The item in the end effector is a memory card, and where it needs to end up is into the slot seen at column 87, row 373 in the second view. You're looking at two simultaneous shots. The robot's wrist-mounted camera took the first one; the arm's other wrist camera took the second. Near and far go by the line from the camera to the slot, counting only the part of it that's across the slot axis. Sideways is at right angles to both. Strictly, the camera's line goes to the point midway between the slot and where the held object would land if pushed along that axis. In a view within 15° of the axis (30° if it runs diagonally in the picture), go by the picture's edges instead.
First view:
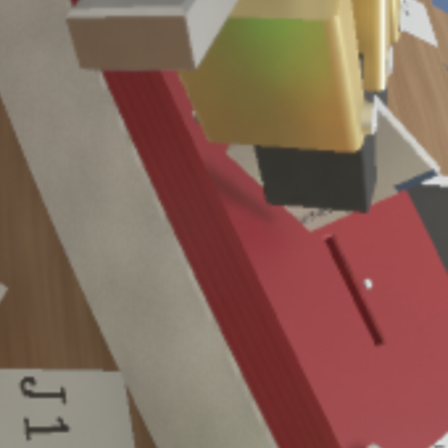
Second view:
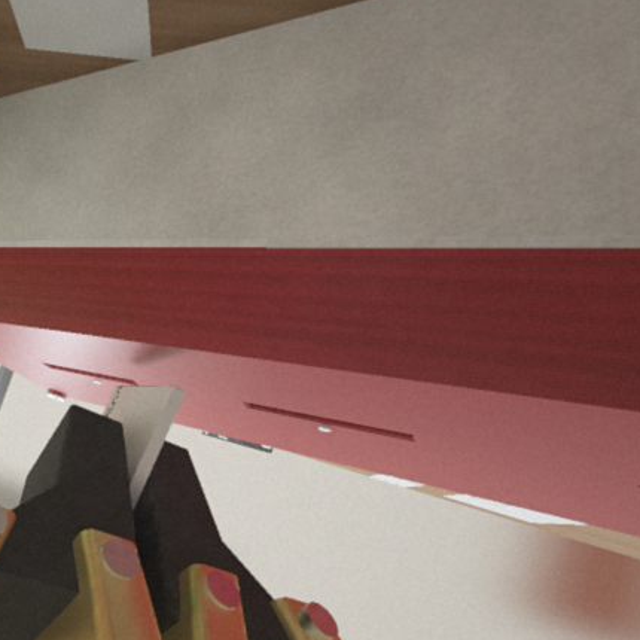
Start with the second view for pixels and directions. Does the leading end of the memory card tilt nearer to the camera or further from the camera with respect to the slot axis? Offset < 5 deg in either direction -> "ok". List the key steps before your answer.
If it were straight, the memory card would be seen about 78° from end-on
It's seen about 80° from end-on
Its tail end leans 80 - 78 = 2° further from the camera, so its leading end points nearer to the camera
Final answer: ok
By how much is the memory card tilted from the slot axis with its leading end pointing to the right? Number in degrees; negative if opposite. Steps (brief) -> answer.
Leading end at [145, 387]
10 mm back along its center line: [121, 442]
If it were straight, that would be at [126, 443]
The difference has a component of 5.2 px to the left
At about 6.01 px/mm, that's 5.2 / 6.01 = 0.9 mm
Its tail end leans asin(0.9 / 10) = 5° that way, so its leading end points to the right
Final answer: 5
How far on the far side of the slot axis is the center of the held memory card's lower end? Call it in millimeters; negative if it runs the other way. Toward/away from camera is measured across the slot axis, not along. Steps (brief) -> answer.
The second view: leading end at [145, 387], slot at [87, 373]
The first view: leading end at [270, 189], slot at [354, 289]
Let g be the gap along the axis, d the offset away from the second view's camera, and s the offset to the right in the second view
s ≈ 11.4 mm
In the second view it looks -1.1 mm out along the axis: 0.98 g + 0.2 d - 0.01 s = -1.1
In the first view it looks -24.7 mm across the axis (down is positive): 0.58 d - 0.82 s = -24.7
Solving: g = 4.4 mm, d = -26.5 mm
Final answer: -26.5
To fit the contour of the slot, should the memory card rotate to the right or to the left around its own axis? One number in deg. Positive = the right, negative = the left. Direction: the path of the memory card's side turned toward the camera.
37
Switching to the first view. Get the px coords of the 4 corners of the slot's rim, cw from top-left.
[324, 238], [333, 235], [384, 341], [376, 345]
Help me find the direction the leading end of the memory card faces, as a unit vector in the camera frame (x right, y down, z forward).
[-0.74, 0.23, 0.64]
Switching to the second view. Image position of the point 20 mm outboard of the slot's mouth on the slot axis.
[58, 457]
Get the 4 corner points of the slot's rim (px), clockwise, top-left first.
[43, 363], [131, 380], [138, 385], [50, 367]
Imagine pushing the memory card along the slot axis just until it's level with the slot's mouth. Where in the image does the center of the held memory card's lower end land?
[154, 363]
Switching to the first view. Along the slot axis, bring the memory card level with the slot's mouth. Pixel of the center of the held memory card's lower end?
[255, 199]
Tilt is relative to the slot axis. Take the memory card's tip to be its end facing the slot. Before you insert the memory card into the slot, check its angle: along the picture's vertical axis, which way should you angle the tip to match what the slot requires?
Down
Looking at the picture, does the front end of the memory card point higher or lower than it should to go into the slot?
higher
